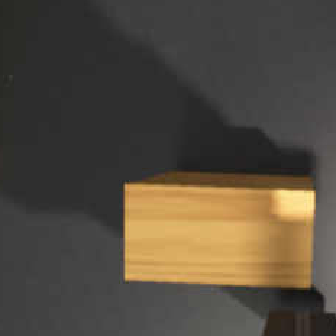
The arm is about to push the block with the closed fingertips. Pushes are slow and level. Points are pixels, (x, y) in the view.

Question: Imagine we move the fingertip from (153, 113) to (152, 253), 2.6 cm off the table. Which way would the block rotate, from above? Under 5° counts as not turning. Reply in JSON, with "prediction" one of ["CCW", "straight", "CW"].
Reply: {"prediction": "CCW"}
